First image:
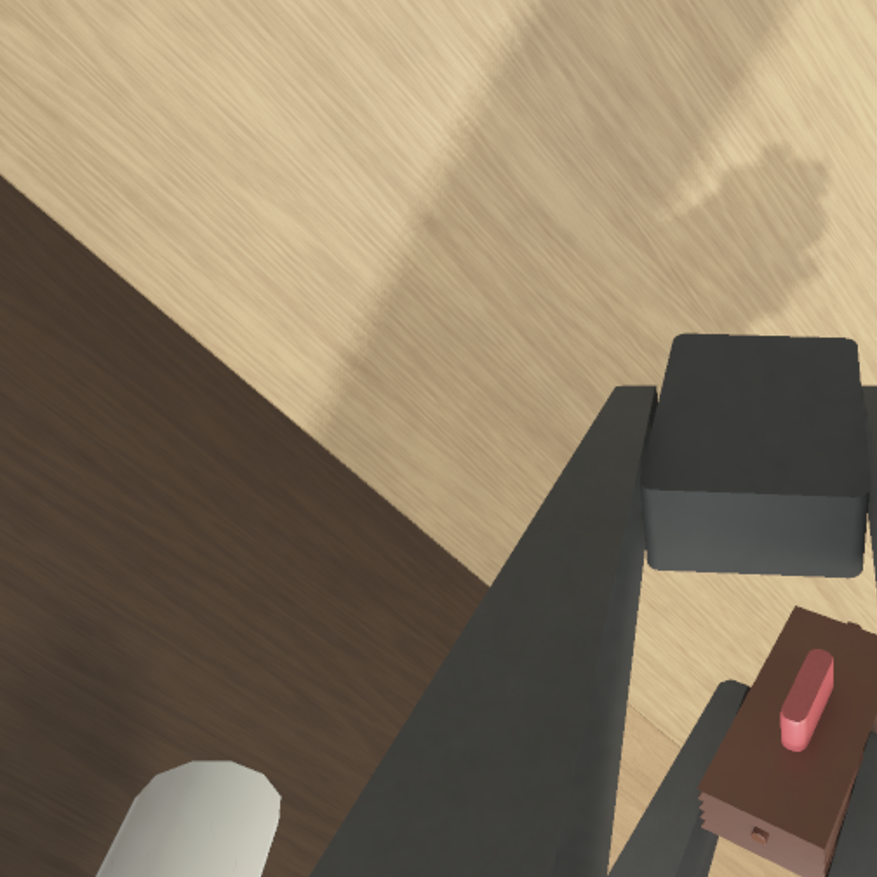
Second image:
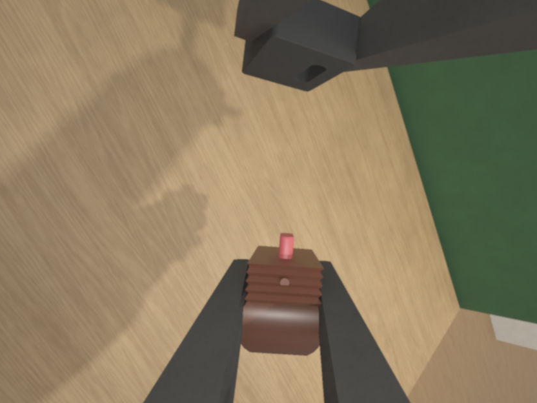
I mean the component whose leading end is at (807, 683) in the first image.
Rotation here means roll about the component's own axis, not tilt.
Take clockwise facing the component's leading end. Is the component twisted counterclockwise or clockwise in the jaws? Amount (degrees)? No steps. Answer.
0°
